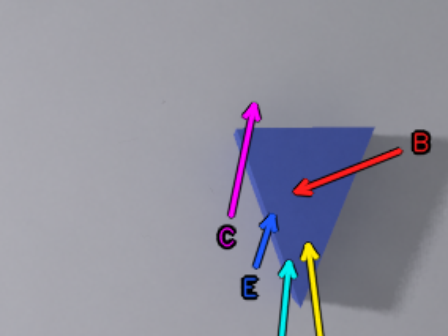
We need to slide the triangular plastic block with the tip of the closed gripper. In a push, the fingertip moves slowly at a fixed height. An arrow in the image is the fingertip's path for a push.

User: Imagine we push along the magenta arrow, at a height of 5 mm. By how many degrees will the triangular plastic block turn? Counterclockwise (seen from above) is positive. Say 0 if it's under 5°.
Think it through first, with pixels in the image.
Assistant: The push goes from [231, 215] to [254, 105].
In the image, it goes mostly up.
The center of mass is at [299, 190].
The push's line passes left of the center of mass.
Pushing up, left of the center of mass, turns it clockwise.
Answer: -24
